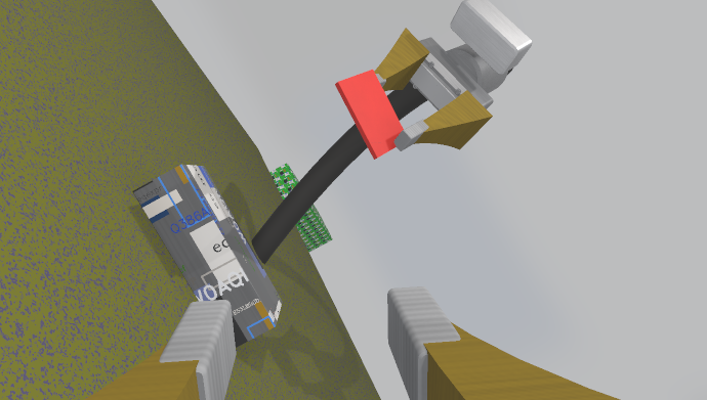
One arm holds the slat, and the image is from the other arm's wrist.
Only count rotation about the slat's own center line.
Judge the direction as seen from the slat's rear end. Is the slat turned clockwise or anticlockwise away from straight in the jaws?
anticlockwise
